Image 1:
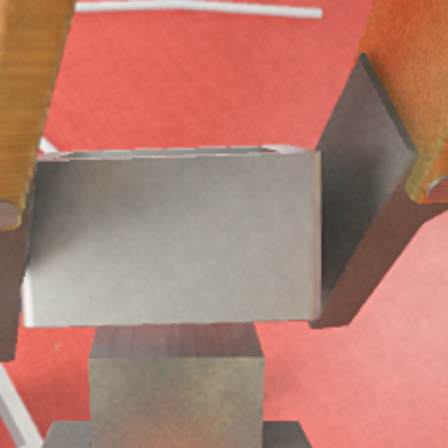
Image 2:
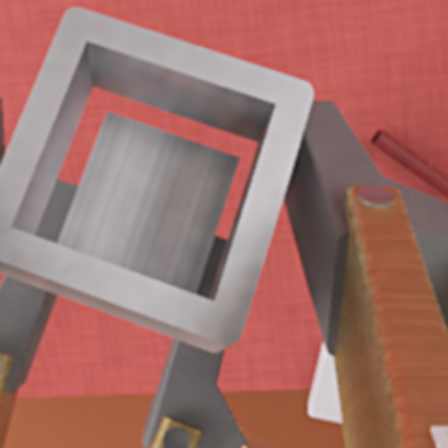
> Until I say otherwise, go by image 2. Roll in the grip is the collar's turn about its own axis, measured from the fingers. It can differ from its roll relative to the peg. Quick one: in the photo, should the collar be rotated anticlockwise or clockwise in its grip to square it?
It should be rotated anticlockwise in its grip.
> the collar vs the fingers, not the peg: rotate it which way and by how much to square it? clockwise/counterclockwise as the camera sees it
counterclockwise, 19°
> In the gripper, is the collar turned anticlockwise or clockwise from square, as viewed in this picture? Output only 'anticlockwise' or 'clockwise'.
clockwise
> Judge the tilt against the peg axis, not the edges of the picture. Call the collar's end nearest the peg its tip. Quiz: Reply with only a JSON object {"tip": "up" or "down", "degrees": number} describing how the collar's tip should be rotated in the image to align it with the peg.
{"tip": "up", "degrees": 4}
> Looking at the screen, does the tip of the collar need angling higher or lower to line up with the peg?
Higher
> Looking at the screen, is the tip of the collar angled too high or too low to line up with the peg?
Too low
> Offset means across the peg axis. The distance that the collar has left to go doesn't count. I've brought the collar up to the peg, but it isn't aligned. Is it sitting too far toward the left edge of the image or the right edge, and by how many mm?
The left edge, 0.7 mm
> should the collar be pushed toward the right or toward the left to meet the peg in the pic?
toward the right
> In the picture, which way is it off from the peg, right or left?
left
